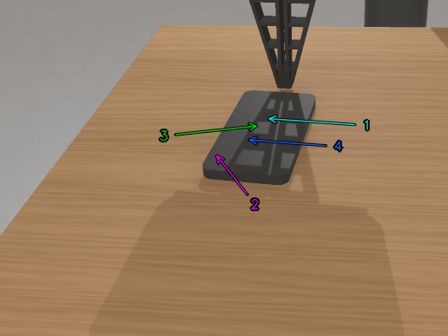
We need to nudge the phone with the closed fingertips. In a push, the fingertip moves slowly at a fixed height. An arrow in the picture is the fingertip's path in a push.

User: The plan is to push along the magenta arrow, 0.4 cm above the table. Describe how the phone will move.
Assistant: It slides, and turns clockwise by about 15° (seen from above).
